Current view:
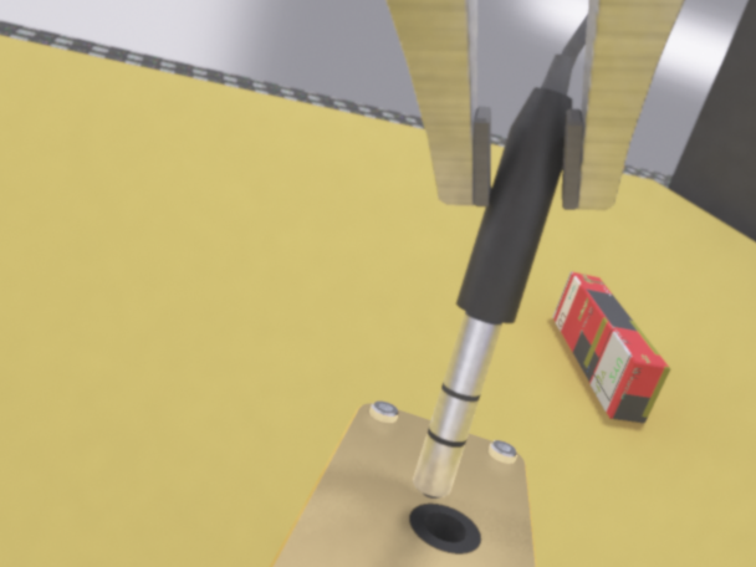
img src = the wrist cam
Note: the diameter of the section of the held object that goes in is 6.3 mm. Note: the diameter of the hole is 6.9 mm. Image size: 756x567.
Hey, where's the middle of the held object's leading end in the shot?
[430, 490]

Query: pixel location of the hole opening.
[445, 527]

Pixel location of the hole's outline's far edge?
[449, 515]

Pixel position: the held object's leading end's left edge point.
[417, 486]

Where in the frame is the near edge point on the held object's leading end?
[427, 497]

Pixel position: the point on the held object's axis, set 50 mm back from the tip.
[522, 192]

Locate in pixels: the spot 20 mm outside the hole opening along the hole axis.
[487, 407]

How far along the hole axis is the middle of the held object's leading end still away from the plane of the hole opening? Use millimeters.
3 mm

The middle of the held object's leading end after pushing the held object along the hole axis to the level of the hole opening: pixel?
[425, 505]

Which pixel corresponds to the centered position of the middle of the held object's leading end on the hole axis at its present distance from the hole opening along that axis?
[450, 512]

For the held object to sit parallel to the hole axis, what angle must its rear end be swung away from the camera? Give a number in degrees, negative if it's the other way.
-2

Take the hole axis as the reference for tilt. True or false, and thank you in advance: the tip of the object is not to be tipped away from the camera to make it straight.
False

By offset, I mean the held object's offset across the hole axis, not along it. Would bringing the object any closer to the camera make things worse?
No

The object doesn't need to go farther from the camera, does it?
No, it doesn't.

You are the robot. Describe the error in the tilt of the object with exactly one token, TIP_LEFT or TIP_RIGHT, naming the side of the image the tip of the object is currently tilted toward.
TIP_RIGHT

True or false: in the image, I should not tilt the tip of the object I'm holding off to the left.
False

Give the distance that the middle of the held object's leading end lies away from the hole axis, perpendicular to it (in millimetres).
6 mm

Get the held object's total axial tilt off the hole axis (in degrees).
3°
